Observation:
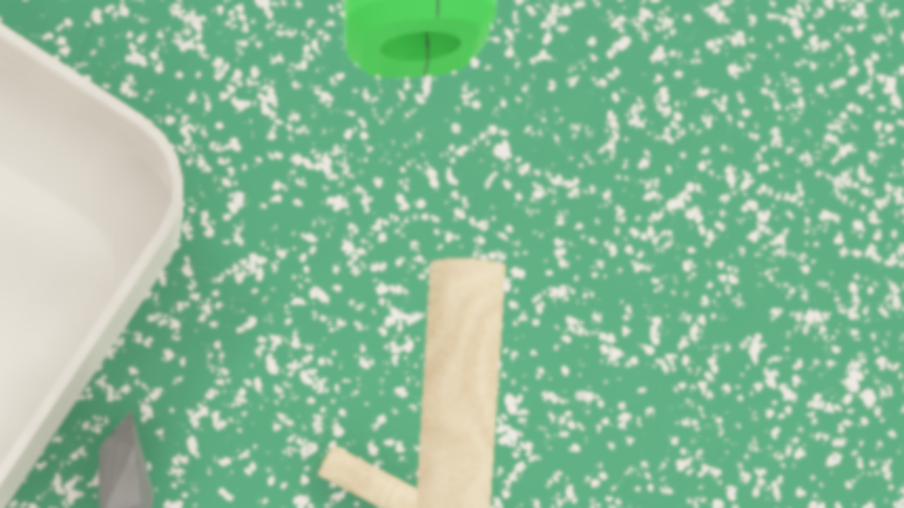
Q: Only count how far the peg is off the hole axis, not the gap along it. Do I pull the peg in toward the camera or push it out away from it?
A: Pull it in toward the camera, 1.6 mm.
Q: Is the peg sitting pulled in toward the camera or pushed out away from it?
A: Pushed out away from the camera, 1.6 mm.
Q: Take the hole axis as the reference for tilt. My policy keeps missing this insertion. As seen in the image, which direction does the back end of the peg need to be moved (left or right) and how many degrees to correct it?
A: Right, 6 degrees
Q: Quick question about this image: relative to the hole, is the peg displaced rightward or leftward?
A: It's displaced rightward.
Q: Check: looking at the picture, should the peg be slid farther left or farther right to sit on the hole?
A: Farther left
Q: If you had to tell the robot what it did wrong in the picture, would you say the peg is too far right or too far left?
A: I'd say it's too far right.
